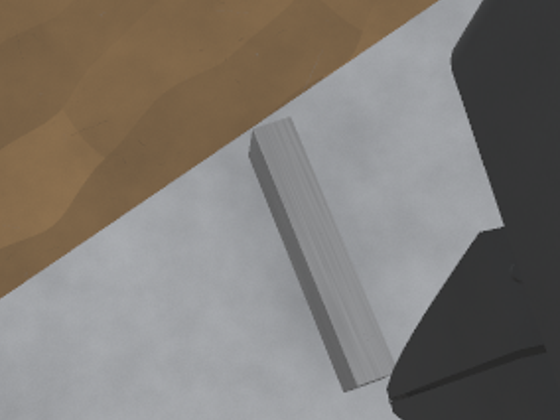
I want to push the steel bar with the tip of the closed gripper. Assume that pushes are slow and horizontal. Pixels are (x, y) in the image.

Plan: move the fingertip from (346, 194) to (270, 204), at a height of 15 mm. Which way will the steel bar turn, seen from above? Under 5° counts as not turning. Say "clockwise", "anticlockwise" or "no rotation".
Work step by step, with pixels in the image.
In the image, it goes mostly left.
The center of mass is at (317, 254).
The push's line passes above the center of mass.
Pushing left, above the center of mass, turns it counterclockwise.
Answer: anticlockwise
